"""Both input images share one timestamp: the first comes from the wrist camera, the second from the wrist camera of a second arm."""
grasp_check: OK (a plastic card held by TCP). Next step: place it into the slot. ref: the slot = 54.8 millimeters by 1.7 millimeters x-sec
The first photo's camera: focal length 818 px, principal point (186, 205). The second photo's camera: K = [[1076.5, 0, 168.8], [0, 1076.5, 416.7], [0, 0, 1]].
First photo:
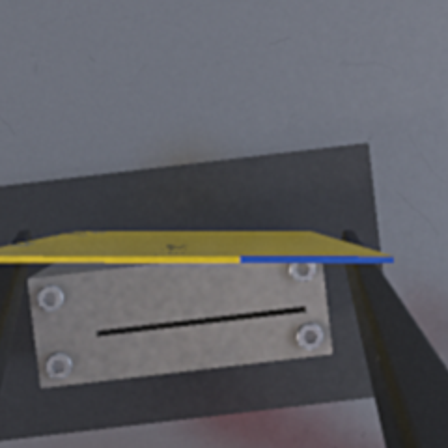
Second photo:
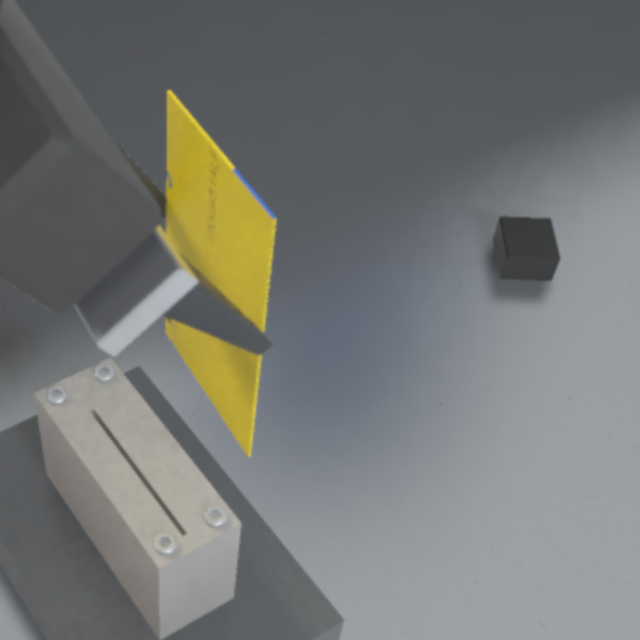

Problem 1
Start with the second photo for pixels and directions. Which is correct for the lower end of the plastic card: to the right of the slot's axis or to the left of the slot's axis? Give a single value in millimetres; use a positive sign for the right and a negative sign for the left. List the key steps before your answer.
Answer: Leading end at (206, 391), slot at (136, 469)
Gap along the axis ≈ 22.5 mm
Pushed straight in, it lands at (203, 437)
Its miss has a component of 67.3 px to the right
Scale that way ≈ 3.24 px/mm
Offset = 67.3 / 3.24 = 20.8 mm
Answer: +20.8
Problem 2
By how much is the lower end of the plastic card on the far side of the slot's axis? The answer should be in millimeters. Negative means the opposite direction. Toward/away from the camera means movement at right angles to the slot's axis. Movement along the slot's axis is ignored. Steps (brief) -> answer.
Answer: Leading end at (206, 391), slot at (136, 469)
Gap along the axis ≈ 22.5 mm
Pushed straight in, it lands at (203, 437)
Its miss has a component of 33.1 px further from the camera
Scale that way ≈ 2.63 px/mm
Offset = 33.1 / 2.63 = 12.6 mm
Answer: +12.6
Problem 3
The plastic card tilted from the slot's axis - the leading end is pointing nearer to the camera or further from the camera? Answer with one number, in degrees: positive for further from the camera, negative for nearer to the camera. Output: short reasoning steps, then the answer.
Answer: If it were straight, the plastic card would be seen about 39° from end-on
It's seen about 41° from end-on
Its back end leans 41 - 39 = 2° further from the camera, so its leading end points nearer to the camera
Answer: -2
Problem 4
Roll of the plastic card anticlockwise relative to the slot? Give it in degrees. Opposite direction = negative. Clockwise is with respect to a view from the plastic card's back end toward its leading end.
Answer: -7
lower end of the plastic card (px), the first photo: (193, 233)
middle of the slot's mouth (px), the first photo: (201, 321)
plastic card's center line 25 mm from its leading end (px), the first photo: (190, 238)
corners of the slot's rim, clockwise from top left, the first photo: (98, 330), (303, 306), (303, 312), (99, 336)
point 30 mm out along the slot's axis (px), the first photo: (203, 344)
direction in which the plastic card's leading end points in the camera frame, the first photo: [0.03, 0.00, 1.00]
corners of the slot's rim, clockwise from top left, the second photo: (90, 412), (95, 410), (186, 531), (181, 534)
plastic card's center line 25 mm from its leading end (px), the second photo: (209, 332)
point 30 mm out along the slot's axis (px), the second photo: (134, 409)
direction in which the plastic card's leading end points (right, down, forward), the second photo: [-0.01, 0.64, 0.77]
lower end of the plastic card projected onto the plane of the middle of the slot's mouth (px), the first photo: (192, 228)
